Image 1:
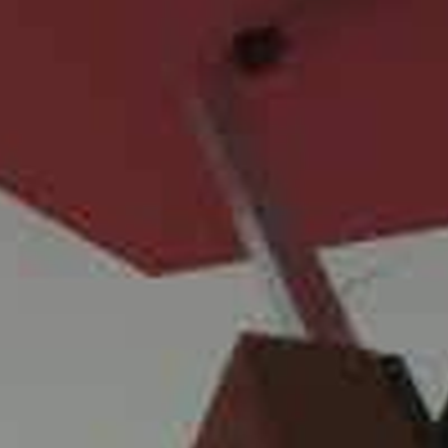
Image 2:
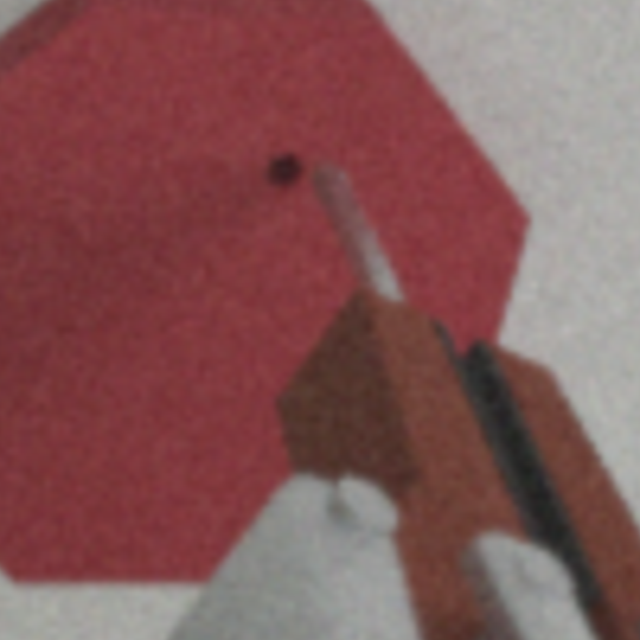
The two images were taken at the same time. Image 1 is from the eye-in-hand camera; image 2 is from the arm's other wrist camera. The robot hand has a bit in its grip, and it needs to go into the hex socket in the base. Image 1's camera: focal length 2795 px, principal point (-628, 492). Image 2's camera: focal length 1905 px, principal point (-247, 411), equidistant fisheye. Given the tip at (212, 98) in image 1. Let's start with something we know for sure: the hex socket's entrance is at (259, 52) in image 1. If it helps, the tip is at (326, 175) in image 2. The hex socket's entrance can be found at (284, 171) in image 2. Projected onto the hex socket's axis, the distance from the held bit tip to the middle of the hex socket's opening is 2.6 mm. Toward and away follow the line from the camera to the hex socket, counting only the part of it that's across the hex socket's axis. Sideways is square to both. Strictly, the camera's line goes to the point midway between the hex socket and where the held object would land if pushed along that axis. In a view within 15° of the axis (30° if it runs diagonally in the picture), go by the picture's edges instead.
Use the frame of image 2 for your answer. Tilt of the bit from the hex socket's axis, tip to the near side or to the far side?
far side
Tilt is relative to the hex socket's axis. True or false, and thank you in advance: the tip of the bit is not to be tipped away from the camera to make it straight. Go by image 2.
True
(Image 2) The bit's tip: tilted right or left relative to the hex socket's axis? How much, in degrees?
right, 1 deg
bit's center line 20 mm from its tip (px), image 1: (296, 282)
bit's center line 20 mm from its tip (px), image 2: (374, 278)
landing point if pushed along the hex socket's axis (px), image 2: (319, 163)
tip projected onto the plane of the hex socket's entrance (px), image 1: (204, 77)
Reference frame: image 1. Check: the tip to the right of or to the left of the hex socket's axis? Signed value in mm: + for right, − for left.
-3.8
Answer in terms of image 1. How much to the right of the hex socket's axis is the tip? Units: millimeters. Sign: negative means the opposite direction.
-3.8
